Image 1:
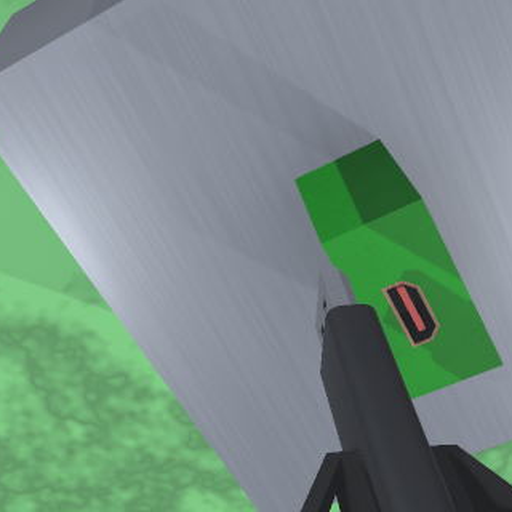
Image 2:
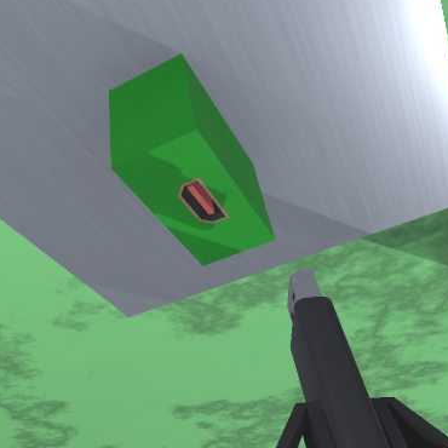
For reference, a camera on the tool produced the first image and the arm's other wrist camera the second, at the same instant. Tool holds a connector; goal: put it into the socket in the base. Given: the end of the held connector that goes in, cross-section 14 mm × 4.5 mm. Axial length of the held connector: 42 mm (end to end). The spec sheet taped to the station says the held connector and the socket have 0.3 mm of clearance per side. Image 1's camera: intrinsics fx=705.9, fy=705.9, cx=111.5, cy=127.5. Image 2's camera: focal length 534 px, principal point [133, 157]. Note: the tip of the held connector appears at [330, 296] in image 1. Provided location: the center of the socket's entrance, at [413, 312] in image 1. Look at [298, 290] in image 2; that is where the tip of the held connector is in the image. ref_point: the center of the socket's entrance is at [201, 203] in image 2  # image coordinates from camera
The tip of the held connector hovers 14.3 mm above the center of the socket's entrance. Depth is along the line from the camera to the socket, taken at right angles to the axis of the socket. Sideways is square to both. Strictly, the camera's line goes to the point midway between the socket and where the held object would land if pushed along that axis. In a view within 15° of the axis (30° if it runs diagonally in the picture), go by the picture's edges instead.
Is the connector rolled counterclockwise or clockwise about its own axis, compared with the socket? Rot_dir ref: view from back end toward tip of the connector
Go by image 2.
clockwise
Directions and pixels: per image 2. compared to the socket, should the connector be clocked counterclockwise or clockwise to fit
counterclockwise
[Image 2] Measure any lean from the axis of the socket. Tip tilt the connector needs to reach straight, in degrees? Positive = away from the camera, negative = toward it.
-11°
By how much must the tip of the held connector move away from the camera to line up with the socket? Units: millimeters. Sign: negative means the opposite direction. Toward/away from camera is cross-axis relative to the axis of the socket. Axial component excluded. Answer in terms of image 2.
-19
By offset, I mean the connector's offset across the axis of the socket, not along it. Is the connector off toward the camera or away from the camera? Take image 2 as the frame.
away from the camera
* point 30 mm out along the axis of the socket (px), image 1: [482, 439]
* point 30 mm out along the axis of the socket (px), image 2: [225, 331]
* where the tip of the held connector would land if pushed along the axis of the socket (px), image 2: [282, 237]
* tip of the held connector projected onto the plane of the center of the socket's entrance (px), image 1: [312, 248]
